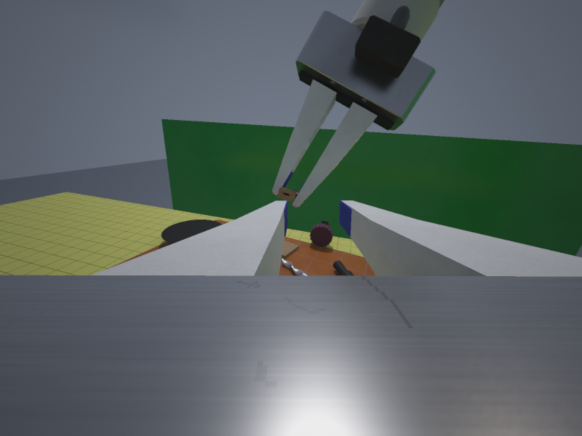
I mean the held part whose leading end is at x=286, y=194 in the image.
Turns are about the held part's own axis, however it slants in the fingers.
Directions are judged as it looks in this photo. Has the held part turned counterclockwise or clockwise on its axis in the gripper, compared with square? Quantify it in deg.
counterclockwise, 14.6°
